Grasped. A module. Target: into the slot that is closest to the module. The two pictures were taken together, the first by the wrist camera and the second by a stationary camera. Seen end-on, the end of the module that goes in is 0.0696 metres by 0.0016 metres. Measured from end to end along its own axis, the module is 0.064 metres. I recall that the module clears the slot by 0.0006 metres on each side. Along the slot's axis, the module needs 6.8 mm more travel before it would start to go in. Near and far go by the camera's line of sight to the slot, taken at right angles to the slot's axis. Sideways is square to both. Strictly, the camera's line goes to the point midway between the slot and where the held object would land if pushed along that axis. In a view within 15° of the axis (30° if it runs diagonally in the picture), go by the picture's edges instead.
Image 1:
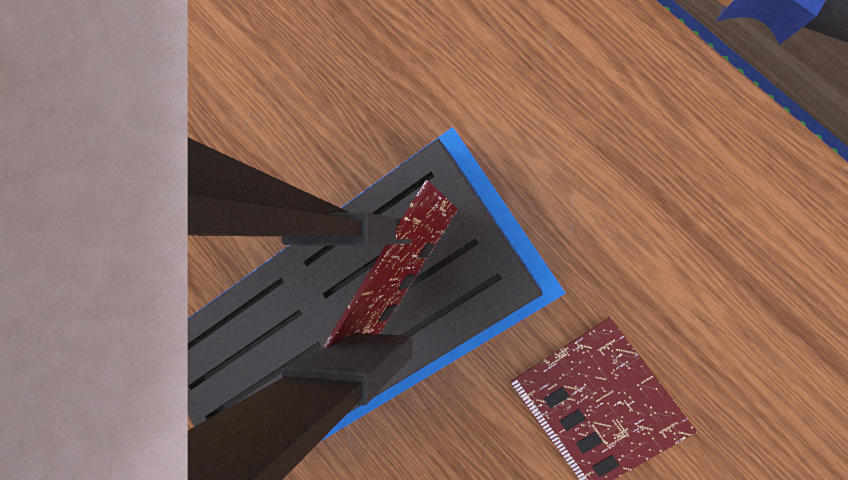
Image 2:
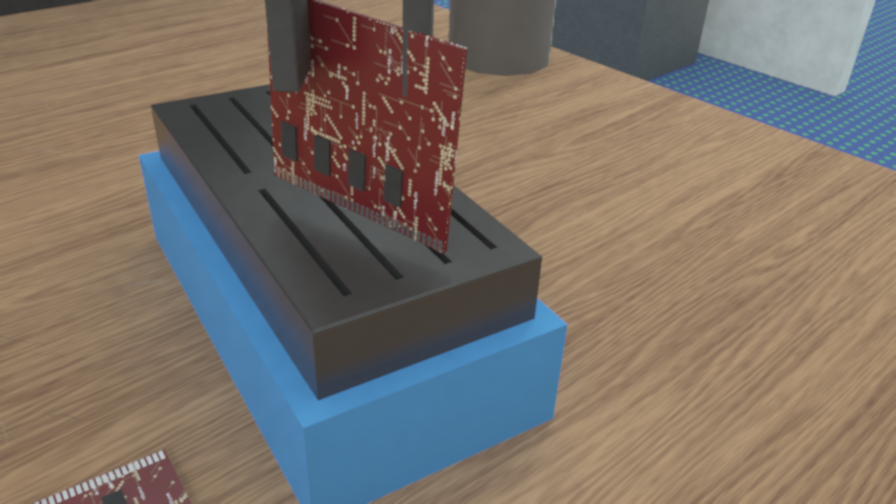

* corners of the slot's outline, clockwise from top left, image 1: [342, 325], [474, 238], [478, 244], [345, 331]
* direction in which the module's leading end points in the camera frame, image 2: [-0.08, 0.81, 0.58]
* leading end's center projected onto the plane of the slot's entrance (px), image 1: [415, 279]
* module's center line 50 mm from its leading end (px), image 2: [358, 63]
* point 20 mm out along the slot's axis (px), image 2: [346, 169]
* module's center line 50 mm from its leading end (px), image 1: [376, 287]
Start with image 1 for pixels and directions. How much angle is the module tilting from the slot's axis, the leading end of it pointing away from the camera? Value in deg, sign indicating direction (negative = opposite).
3
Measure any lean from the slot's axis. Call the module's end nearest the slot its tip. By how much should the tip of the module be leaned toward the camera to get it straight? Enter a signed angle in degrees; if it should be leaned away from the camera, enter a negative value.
3°
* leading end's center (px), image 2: [355, 211]
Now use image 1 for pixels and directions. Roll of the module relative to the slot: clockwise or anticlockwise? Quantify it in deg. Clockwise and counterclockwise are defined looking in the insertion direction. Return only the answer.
anticlockwise, 25°
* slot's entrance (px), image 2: [348, 223]
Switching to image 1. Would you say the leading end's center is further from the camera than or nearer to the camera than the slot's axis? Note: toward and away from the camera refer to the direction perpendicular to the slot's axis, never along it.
nearer
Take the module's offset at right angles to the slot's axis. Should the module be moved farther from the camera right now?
Yes
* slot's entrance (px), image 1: [407, 286]
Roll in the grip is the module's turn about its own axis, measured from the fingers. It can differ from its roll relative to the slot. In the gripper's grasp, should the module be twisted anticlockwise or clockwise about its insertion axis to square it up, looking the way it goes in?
Anticlockwise
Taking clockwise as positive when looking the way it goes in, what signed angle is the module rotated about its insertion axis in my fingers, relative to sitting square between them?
32°
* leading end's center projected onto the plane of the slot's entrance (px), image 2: [356, 229]
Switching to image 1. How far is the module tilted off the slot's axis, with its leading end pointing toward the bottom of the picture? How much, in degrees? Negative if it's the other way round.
2
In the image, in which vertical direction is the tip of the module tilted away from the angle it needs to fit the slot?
Down
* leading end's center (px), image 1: [411, 280]
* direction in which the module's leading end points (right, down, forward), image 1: [0.20, 0.05, 0.98]
